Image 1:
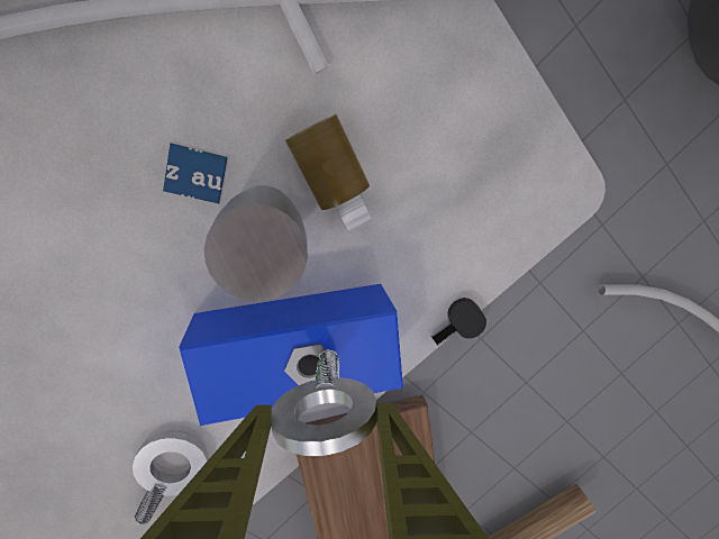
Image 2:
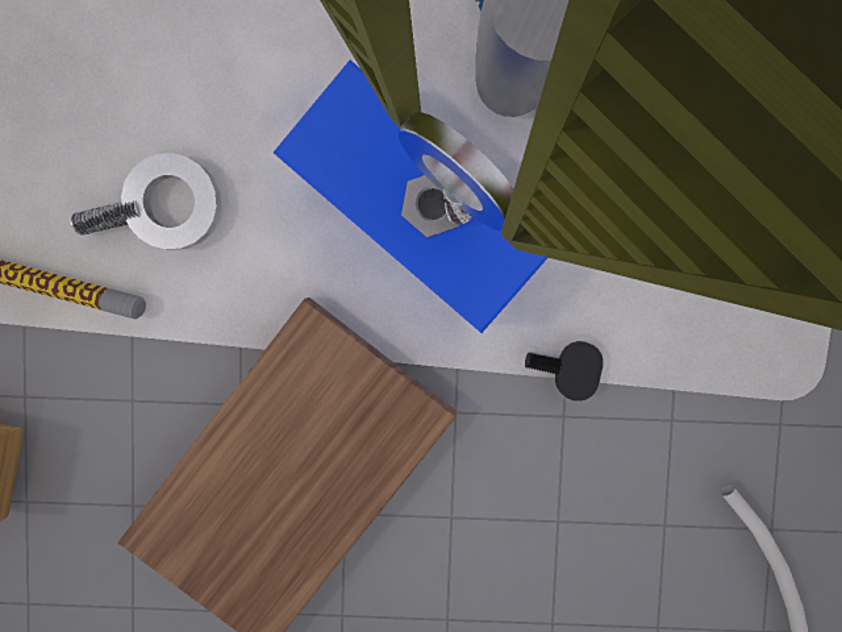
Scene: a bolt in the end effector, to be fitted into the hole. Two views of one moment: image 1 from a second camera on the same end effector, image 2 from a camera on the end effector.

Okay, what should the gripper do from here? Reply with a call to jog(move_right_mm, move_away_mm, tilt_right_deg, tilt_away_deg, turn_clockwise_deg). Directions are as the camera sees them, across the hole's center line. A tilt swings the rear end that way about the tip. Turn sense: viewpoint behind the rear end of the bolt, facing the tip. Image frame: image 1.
jog(-7.2, 3.1, 7, 2, 0)
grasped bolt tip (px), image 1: (328, 358)
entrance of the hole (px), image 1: (310, 366)
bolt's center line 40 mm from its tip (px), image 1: (323, 426)
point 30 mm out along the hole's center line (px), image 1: (315, 416)
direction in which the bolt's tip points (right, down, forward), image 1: [-0.03, -0.29, 0.96]
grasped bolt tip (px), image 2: (459, 211)
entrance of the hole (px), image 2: (433, 203)
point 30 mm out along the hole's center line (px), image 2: (435, 186)
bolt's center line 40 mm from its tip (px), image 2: (459, 165)
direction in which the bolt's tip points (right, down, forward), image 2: [0.07, 0.05, 1.00]
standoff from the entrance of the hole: 2.0 mm
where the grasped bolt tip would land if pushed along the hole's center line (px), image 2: (459, 212)
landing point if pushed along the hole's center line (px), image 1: (328, 356)
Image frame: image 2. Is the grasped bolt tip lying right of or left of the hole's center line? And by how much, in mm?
right, 7.5 mm
